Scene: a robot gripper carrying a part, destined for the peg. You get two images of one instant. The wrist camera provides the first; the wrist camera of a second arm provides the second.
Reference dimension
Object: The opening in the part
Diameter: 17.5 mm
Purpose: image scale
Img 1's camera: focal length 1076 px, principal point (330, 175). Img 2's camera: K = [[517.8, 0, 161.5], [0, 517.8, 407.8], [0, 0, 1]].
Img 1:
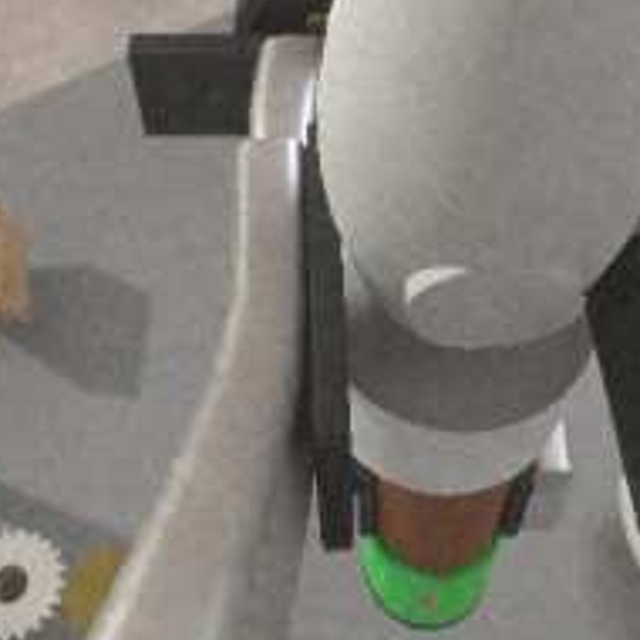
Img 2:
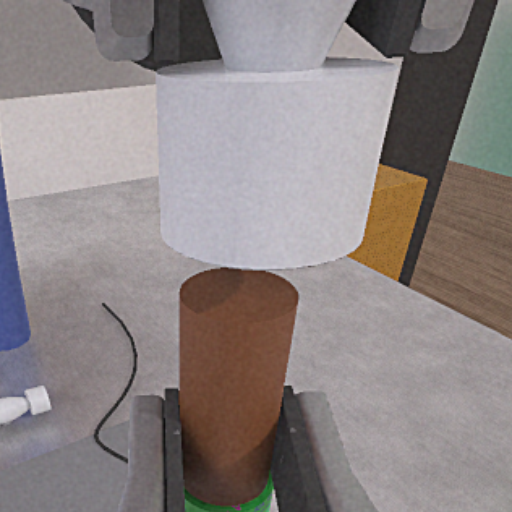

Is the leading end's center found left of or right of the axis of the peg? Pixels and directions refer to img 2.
right
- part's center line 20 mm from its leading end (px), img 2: (274, 48)
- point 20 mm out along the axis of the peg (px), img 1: (469, 325)
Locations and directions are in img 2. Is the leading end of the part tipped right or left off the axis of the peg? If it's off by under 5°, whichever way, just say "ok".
ok
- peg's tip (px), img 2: (238, 292)
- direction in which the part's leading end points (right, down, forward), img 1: [0.01, 0.54, 0.84]
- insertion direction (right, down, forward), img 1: [0.02, 0.57, 0.82]
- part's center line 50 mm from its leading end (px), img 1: (497, 82)
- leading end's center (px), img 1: (441, 372)
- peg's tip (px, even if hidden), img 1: (454, 406)
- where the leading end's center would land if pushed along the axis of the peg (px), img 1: (436, 405)
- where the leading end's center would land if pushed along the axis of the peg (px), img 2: (252, 292)
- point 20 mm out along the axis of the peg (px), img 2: (251, 140)
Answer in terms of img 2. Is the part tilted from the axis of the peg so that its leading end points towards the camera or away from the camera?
towards
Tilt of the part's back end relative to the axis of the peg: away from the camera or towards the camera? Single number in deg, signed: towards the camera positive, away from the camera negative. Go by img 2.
-1.8
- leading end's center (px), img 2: (259, 231)
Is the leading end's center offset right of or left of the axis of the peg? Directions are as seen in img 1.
left
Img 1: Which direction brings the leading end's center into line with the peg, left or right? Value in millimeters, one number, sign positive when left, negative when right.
-2
